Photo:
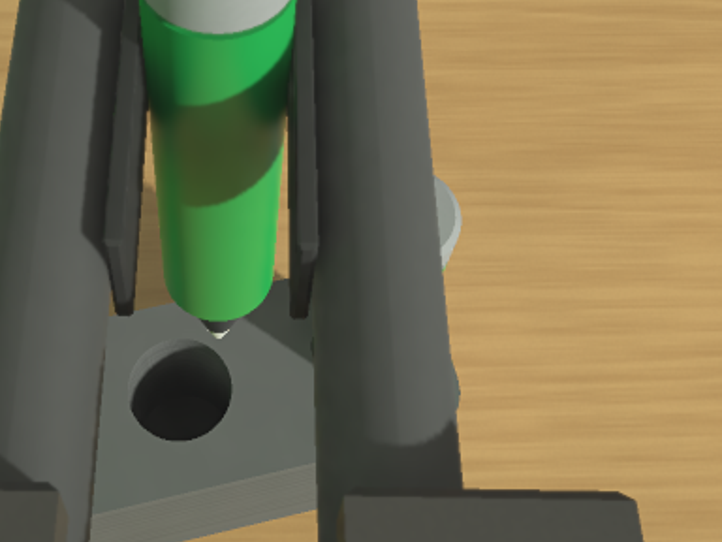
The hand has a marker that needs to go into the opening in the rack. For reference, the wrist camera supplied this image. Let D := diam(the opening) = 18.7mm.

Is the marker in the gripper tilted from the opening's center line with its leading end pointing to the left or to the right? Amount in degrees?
0°
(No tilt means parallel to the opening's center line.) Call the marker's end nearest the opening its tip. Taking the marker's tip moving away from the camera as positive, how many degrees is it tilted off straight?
-5°
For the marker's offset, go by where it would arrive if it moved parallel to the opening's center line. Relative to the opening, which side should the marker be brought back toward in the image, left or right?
Left
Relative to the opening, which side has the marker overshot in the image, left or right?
Right
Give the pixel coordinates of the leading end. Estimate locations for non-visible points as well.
x=218, y=334
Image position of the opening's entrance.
x=179, y=388
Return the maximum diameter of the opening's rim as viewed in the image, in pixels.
105
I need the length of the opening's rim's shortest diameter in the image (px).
102
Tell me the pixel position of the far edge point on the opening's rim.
x=177, y=338
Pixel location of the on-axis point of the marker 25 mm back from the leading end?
x=218, y=260
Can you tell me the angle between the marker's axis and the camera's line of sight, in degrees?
24
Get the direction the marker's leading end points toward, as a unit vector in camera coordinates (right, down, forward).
[-0.02, 0.57, 0.82]
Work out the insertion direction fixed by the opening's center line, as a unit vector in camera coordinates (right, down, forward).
[-0.02, 0.50, 0.86]
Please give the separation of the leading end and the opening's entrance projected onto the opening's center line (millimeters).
28.4
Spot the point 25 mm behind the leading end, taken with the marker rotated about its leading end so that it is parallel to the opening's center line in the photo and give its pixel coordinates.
x=218, y=274
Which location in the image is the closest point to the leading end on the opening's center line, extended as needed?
x=174, y=336
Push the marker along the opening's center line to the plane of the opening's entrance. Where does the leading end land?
x=218, y=387
